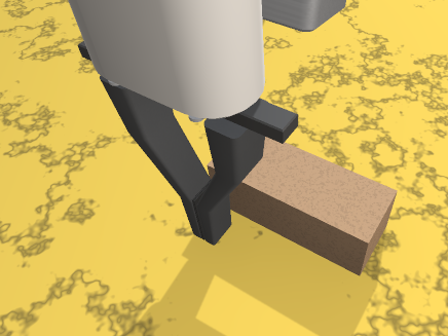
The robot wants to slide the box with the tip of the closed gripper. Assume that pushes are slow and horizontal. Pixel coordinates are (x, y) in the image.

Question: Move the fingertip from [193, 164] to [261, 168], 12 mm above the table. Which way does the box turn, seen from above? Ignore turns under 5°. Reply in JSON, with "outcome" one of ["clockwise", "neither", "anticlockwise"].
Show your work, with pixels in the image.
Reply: In the image, it goes mostly right.
The center of mass is at [299, 196].
The push's line passes above the center of mass.
Pushing right, above the center of mass, turns it clockwise.
Answer: {"outcome": "clockwise"}
